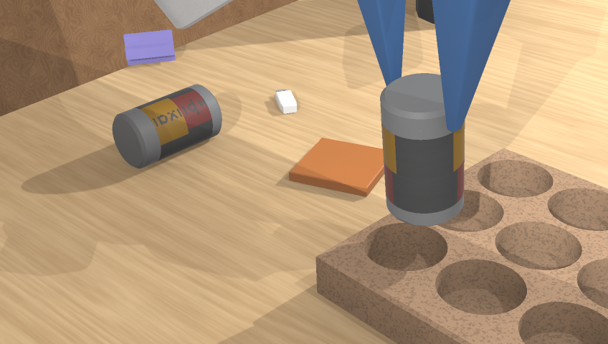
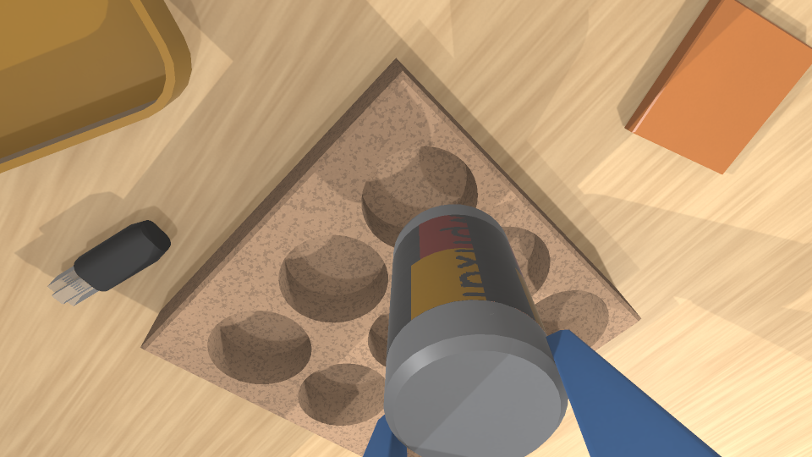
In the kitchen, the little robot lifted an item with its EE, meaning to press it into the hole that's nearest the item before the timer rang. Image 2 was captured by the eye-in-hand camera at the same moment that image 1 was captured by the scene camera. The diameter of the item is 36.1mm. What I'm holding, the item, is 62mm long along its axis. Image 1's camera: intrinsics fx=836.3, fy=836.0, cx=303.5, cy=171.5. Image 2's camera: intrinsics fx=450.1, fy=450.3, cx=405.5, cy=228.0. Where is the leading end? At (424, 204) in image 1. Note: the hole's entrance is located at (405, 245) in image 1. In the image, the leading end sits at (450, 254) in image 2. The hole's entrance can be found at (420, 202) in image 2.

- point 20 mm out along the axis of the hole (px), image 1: (406, 210)
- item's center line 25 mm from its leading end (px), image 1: (423, 161)
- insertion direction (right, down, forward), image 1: [0.04, 0.87, 0.50]
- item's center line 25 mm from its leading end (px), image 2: (458, 301)
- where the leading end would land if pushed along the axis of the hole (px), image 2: (440, 224)
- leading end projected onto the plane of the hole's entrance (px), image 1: (423, 236)

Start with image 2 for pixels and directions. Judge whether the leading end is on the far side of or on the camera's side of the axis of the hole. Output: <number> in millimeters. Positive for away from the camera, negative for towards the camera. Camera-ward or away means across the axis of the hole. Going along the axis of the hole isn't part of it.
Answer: +11.0

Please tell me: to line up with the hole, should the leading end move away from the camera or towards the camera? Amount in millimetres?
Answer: 11.0 mm towards

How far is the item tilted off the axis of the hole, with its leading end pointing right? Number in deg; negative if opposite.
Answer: +5.3

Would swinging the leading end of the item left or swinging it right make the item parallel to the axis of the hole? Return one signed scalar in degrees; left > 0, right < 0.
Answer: +5.3

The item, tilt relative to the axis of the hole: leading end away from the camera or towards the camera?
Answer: away
